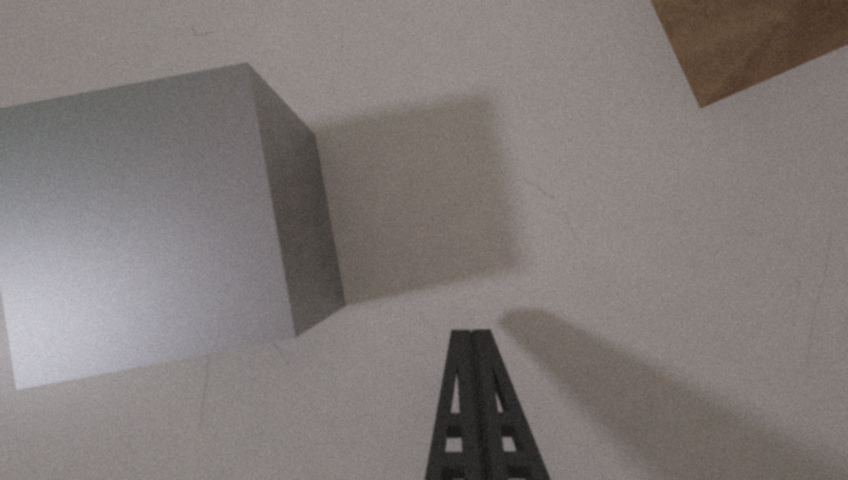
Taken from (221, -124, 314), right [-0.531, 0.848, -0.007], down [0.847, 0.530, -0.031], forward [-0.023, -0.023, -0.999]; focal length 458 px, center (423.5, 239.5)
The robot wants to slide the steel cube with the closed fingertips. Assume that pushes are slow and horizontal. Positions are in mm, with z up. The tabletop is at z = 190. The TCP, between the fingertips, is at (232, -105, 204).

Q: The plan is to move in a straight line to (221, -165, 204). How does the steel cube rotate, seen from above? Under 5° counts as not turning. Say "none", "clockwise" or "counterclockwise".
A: counterclockwise
